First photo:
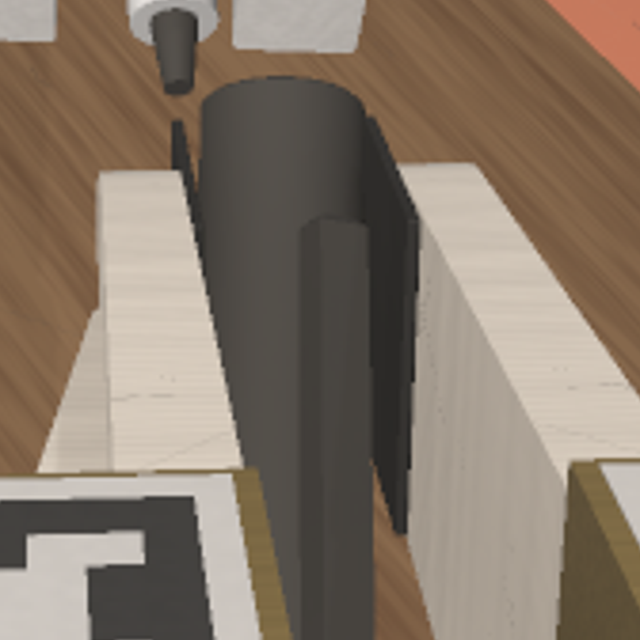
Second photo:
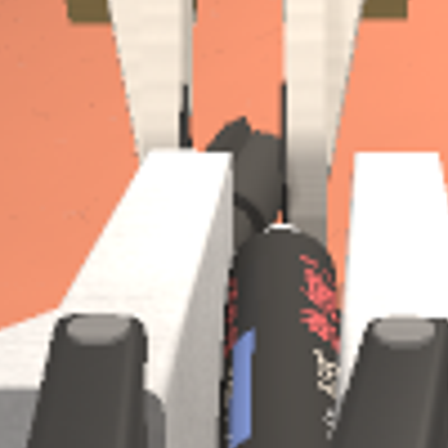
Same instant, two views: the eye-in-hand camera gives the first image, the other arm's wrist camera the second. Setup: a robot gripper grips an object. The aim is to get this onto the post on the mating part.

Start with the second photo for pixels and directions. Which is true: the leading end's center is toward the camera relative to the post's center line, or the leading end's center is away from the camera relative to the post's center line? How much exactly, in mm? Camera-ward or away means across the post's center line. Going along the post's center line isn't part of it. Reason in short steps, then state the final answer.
The second photo: leading end at [222, 233], post at [280, 231]
The first photo: leading end at [282, 106], post at [178, 88]
Let g be the gap along the axis, d the offset away from the second photo's camera, and s the offset to the right in the second photo
s ≈ -6.3 mm
In the second photo it looks -0.1 mm out along the axis: 0.37 g - 0.93 d - 0.04 s = -0.1
In the first photo it looks 1.5 mm out along the axis: 0.84 g + 0.55 d - 0.02 s = 1.5
Solving: g = 1.1 mm, d = 0.8 mm
Answer: away, 0.8 mm
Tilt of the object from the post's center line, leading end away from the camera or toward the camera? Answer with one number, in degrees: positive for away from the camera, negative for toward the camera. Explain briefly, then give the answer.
Leading end at [222, 233]
30 mm back along its center line: [247, 187]
If it were straight, that would be at [228, 144]
The difference has a component of 41.3 px away from the camera
At about 7.52 px/mm, that's 41.3 / 7.52 = 5.5 mm
Its tail end leans asin(5.5 / 30) = 11° that way, so its leading end points toward the camera
Answer: -11
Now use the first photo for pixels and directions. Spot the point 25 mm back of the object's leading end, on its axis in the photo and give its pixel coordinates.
[281, 518]
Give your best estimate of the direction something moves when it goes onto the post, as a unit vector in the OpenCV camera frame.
[-0.02, -0.80, 0.60]
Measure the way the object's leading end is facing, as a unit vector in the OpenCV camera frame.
[0.05, -0.90, 0.44]
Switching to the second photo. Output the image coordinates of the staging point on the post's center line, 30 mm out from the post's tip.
[279, 141]
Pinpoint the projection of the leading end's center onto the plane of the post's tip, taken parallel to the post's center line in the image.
[222, 237]
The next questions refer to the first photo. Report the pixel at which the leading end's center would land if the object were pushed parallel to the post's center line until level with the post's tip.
[280, 91]
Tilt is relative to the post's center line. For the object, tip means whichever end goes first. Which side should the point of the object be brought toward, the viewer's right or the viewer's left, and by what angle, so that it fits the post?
The viewer's left, 5°
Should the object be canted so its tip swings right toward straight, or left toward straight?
Left
